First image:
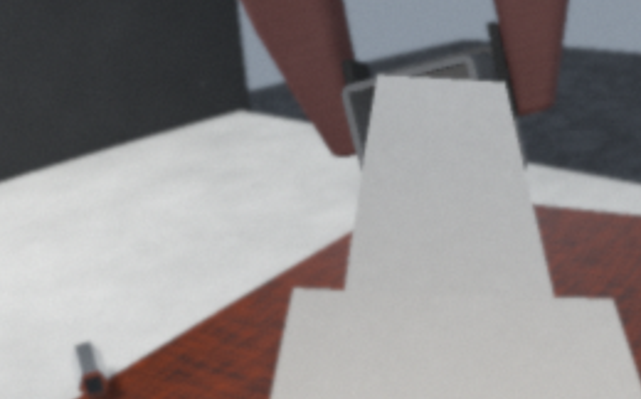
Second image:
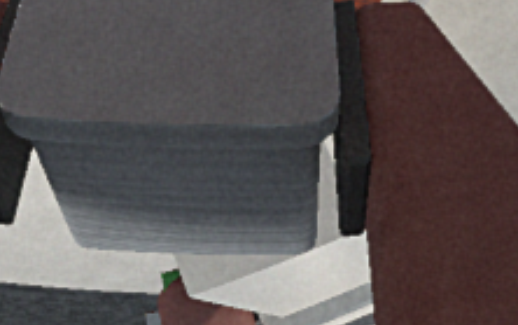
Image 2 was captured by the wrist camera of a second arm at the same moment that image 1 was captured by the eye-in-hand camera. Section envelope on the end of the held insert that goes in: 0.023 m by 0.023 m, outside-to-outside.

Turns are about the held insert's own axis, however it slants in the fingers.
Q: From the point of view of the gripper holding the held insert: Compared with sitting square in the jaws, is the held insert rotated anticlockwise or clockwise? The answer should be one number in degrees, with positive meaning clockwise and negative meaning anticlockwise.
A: 7

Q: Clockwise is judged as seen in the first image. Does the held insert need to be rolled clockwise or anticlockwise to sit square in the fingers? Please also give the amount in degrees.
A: Anticlockwise, 7 degrees

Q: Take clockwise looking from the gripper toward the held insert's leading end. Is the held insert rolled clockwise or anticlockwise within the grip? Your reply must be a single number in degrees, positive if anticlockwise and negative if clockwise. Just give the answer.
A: -7

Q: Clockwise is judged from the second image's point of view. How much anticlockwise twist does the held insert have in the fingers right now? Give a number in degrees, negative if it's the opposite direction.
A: 7
